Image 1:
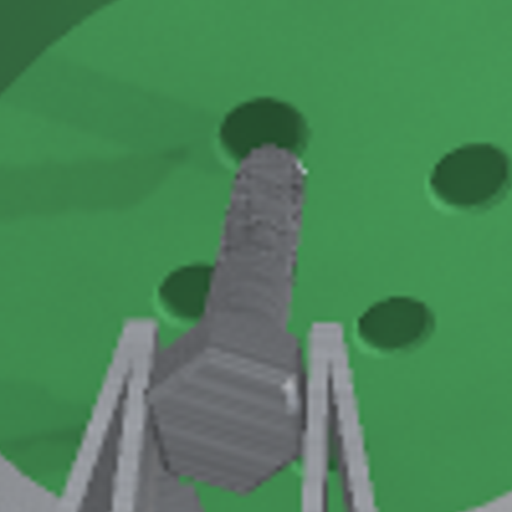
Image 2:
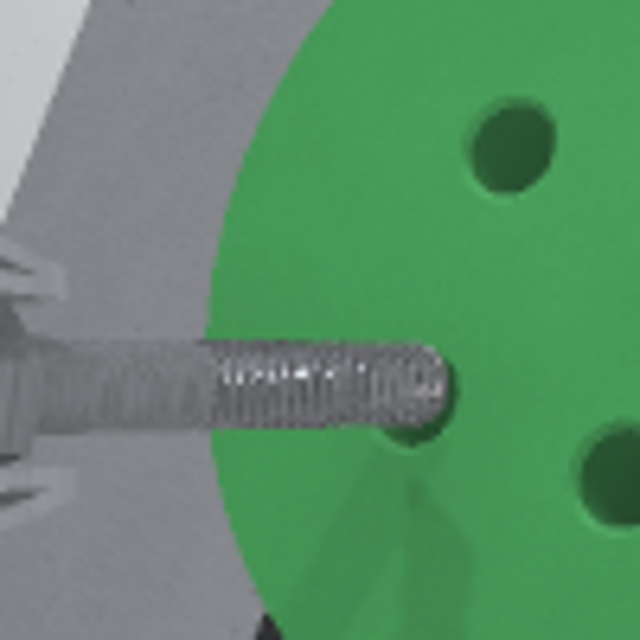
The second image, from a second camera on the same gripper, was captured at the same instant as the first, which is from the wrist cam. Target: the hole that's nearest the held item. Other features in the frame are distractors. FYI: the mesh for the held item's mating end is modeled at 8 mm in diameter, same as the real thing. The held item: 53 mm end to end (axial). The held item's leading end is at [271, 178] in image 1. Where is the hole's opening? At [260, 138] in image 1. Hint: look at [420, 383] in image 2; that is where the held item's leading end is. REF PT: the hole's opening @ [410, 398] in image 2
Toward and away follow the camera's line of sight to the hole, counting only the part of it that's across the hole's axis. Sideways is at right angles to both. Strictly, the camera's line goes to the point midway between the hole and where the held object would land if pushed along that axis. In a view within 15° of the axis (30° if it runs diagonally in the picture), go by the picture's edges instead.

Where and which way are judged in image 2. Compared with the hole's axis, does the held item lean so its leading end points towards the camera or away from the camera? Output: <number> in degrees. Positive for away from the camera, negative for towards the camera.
-11

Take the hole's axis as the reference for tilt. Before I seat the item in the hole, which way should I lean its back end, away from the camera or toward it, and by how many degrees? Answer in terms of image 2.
Toward the camera, by 11 degrees.

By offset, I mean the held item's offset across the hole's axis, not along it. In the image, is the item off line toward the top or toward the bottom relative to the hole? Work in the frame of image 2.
Toward the top

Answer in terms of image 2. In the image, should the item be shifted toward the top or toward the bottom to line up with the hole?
Toward the bottom

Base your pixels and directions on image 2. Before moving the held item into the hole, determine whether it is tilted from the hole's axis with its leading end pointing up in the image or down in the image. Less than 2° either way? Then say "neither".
up

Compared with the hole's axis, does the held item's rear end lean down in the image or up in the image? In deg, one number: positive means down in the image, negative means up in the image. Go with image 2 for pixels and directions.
17

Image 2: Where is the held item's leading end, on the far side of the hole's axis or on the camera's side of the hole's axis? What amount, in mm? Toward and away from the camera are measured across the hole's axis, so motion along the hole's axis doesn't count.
camera's side, 3 mm

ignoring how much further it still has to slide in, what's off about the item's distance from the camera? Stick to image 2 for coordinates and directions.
it's too close
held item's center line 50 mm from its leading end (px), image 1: [230, 406]
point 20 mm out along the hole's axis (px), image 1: [287, 254]
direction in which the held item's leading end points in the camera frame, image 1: [0.02, -0.49, 0.87]
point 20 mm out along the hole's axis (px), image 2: [297, 351]
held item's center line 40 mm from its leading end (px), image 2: [60, 386]
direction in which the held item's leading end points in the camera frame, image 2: [0.66, -0.03, 0.75]
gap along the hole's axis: 3 mm
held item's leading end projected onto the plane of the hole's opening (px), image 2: [438, 391]
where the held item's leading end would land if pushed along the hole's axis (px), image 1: [266, 159]

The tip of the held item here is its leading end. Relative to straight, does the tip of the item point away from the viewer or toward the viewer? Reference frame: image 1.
away

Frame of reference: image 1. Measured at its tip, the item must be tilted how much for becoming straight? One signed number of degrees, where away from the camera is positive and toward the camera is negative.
-18°
